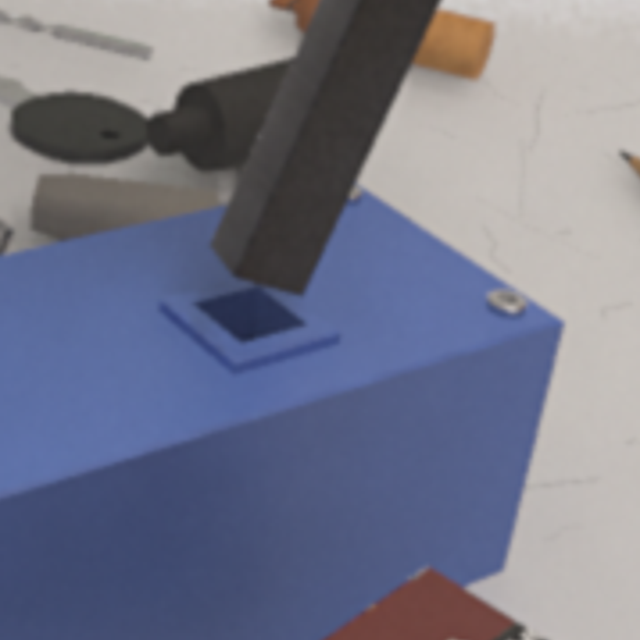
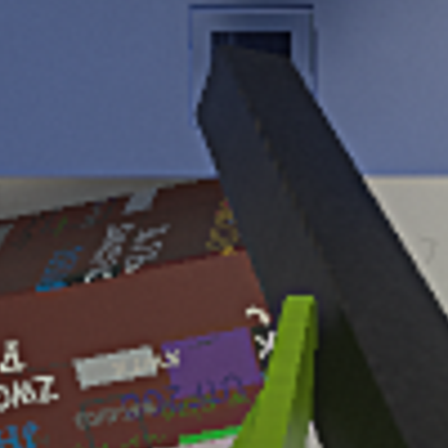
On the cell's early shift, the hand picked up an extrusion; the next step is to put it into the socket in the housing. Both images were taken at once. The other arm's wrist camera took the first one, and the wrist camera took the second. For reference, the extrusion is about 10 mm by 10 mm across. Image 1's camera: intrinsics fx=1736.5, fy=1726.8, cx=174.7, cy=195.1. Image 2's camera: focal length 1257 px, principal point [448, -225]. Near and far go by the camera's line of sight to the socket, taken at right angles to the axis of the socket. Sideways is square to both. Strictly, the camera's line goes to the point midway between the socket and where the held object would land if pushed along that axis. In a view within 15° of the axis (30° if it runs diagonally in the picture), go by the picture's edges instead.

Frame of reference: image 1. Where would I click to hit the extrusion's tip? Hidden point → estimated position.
[255, 270]
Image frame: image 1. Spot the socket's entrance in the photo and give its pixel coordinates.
[250, 313]
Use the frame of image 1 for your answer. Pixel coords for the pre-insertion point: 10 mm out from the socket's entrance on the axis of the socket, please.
[260, 243]
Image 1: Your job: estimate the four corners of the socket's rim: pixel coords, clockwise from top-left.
[191, 303], [258, 285], [308, 324], [241, 343]
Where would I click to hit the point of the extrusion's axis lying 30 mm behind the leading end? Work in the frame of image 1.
[358, 47]
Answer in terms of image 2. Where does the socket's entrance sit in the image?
[251, 70]
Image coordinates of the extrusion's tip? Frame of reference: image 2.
[244, 88]
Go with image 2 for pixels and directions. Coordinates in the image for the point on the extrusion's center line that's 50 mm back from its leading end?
[353, 311]
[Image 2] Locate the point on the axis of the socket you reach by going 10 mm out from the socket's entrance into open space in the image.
[239, 101]
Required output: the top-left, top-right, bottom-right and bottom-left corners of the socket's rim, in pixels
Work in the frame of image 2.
[210, 31], [290, 31], [291, 107], [212, 107]
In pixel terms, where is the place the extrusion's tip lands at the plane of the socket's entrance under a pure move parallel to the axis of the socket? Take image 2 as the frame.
[251, 69]
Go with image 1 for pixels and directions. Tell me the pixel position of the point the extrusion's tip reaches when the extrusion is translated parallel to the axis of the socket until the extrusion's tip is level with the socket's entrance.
[249, 313]
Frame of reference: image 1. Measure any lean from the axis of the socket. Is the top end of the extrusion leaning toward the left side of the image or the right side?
Right side
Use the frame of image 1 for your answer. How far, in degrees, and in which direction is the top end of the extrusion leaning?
15.5° to the right
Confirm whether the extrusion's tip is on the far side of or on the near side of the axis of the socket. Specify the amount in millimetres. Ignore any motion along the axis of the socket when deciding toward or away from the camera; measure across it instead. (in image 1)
0 mm
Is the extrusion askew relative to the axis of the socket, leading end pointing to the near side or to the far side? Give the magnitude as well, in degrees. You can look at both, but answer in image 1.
Near side, 12.3 degrees
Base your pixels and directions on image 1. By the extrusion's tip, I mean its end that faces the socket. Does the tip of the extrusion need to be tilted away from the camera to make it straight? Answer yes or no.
yes
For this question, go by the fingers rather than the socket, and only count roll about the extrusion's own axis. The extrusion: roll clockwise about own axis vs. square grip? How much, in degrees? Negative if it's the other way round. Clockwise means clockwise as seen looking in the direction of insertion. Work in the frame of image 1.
+19.3
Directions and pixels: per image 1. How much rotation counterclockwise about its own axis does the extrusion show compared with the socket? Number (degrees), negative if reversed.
-19.1
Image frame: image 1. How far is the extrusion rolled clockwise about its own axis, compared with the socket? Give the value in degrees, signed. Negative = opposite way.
+19.1
